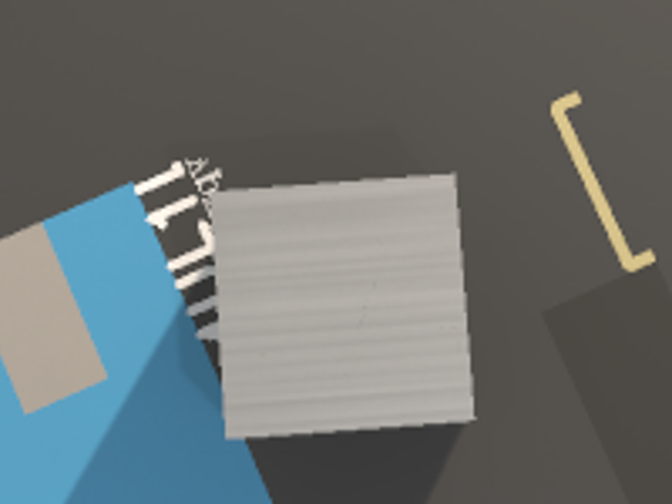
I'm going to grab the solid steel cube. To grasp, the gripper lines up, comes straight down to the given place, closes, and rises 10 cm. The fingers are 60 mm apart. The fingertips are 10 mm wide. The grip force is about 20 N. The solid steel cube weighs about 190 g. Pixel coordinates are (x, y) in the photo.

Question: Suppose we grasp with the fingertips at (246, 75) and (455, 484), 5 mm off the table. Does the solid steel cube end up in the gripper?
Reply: Yes
